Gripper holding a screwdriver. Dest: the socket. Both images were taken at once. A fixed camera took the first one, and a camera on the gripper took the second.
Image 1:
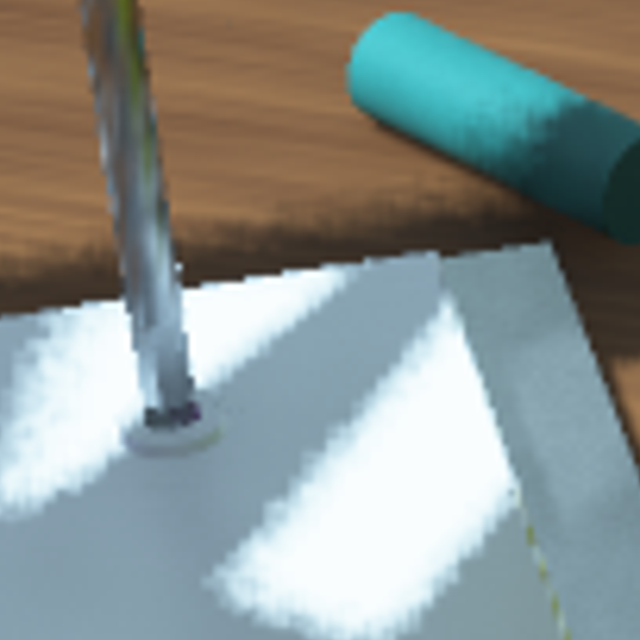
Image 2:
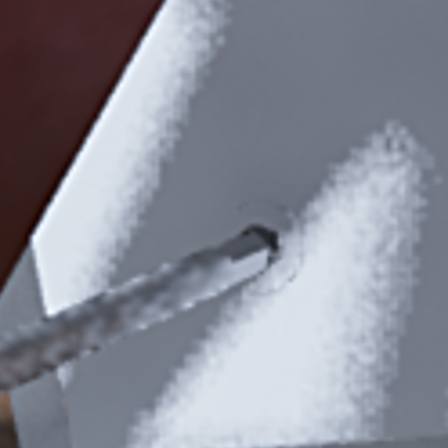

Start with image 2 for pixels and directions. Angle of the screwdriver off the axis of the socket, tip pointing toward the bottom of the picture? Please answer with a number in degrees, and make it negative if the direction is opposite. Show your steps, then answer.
Tip at (250, 253)
50 mm back along its center line: (27, 353)
If it were straight, that would be at (34, 371)
The difference has a component of 19.1 px toward the top of the picture
At about 10.06 px/mm, that's 19.1 / 10.06 = 1.9 mm
Its tail end leans asin(1.9 / 50) = 2° that way, so its tip points toward the bottom of the picture
So: +2
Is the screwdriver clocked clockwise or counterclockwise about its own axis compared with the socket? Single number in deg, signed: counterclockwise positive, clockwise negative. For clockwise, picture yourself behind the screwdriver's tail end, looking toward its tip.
-21
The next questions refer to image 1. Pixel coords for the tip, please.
(168, 397)
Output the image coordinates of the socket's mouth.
(171, 414)
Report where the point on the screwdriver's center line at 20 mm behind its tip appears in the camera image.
(141, 222)
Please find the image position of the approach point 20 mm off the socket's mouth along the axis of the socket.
(142, 236)
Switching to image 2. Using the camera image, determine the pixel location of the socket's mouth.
(256, 248)
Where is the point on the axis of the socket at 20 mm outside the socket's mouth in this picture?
(179, 290)
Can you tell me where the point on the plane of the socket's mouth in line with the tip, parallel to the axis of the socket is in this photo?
(257, 249)
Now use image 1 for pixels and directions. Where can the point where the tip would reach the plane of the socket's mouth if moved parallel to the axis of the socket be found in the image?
(170, 413)
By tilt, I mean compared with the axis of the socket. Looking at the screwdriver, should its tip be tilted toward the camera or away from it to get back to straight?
toward
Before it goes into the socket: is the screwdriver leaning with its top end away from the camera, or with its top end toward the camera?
toward
